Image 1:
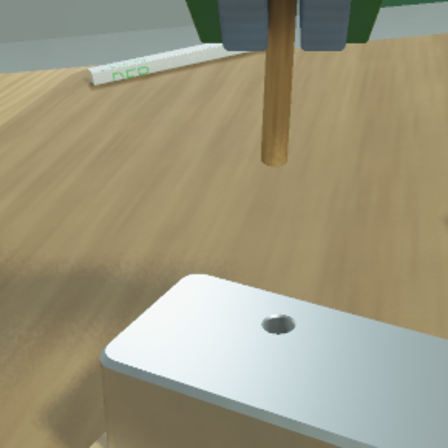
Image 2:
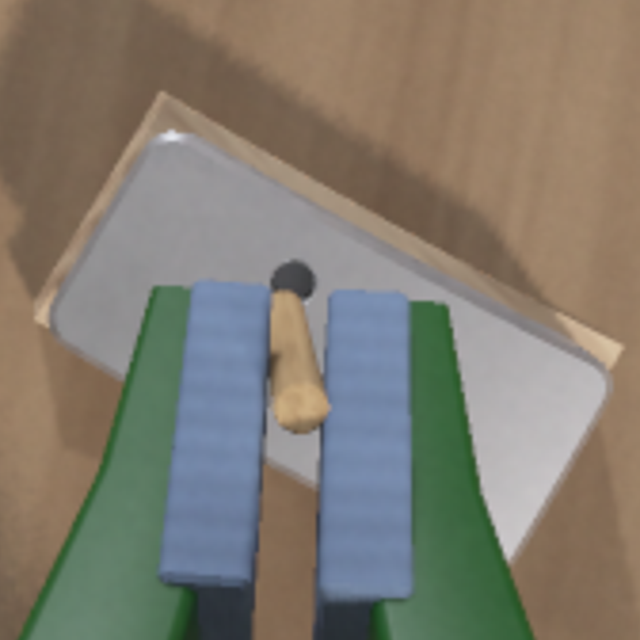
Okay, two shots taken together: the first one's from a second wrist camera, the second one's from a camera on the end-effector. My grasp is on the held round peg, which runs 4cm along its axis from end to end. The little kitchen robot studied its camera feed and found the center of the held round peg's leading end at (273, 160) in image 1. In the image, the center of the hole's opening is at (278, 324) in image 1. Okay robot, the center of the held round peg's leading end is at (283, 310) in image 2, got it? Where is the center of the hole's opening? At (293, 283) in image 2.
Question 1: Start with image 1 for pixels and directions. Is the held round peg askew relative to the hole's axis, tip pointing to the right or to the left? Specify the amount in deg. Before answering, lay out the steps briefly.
Tip at (273, 160)
20 mm back along its center line: (280, 40)
If it were straight, that would be at (272, 37)
The difference has a component of 7.9 px to the right
At about 6.76 px/mm, that's 7.9 / 6.76 = 1.2 mm
Its rear end leans asin(1.2 / 20) = 3° that way, so its tip points to the left
Answer: Left, 3 degrees
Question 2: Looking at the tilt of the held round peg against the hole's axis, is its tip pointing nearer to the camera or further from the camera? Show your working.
Tip at (273, 160)
20 mm back along its center line: (280, 40)
If it were straight, that would be at (272, 37)
The difference has a component of 3.1 px nearer to the camera
At about 1.89 px/mm, that's 3.1 / 1.89 = 1.6 mm
Its rear end leans asin(1.6 / 20) = 5° that way, so its tip points further from the camera
Answer: Further
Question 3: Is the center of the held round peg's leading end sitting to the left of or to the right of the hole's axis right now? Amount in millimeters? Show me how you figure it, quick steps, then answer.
Tip at (273, 160), hole at (278, 324)
Gap along the axis ≈ 29.9 mm
Pushed straight in, it lands at (275, 324)
Its miss has a component of 3.0 px to the left
Scale that way ≈ 5.96 px/mm
Offset = 3.0 / 5.96 = 0.5 mm
Answer: Left, 0.5 mm
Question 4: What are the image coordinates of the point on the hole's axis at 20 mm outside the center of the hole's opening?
(277, 217)
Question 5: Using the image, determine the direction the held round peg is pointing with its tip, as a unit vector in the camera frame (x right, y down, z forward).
[-0.05, 0.91, 0.41]
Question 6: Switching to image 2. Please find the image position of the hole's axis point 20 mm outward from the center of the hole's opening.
(289, 299)
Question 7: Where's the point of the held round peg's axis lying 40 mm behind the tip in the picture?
(300, 408)
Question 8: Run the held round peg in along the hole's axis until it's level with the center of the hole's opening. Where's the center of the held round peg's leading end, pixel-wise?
(288, 284)
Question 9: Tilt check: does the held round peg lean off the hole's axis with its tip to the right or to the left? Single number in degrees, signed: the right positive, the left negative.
-3
